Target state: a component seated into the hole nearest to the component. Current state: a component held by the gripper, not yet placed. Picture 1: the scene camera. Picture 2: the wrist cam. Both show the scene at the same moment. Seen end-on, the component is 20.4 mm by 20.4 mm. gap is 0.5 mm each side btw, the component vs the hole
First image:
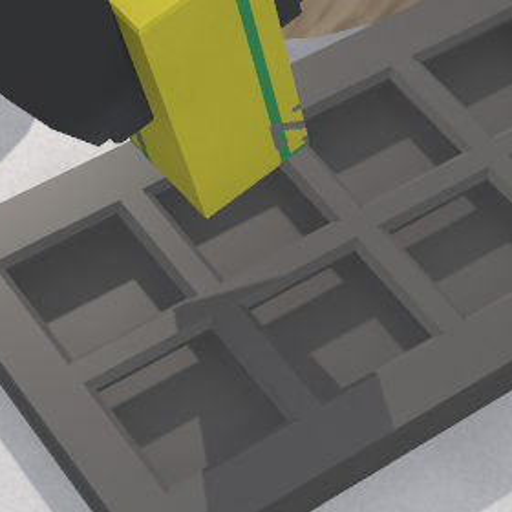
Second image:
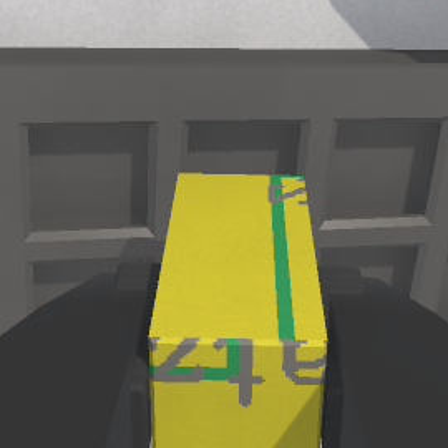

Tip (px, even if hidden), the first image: [220, 144]
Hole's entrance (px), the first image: [241, 204]
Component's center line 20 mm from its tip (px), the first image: [192, 61]
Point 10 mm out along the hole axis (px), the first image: [240, 164]
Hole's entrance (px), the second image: [242, 178]
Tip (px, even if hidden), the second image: [240, 227]
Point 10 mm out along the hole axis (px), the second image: [253, 205]
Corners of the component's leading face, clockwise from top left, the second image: [181, 174], [300, 177], [295, 277], [183, 275]
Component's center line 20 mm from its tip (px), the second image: [238, 297]
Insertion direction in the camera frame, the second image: [-0.19, -0.40, 0.90]
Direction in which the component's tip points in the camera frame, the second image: [0.01, -0.38, 0.93]
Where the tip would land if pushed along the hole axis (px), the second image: [222, 179]
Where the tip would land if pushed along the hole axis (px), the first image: [222, 214]
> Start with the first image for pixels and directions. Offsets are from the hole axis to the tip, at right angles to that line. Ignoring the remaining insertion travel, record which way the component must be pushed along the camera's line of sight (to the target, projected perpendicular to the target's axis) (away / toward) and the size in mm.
Away, 2.1 mm
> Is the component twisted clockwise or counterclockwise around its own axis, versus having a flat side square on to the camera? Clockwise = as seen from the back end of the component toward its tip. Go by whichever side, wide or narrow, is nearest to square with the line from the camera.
Counterclockwise
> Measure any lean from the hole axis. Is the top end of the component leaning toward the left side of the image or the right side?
Left side
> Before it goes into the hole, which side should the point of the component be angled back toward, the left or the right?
It should be angled back toward the left.
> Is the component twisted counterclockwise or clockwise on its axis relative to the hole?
Counterclockwise
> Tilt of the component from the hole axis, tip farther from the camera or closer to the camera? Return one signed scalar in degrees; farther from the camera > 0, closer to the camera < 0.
5
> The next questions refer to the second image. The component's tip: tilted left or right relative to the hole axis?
Right
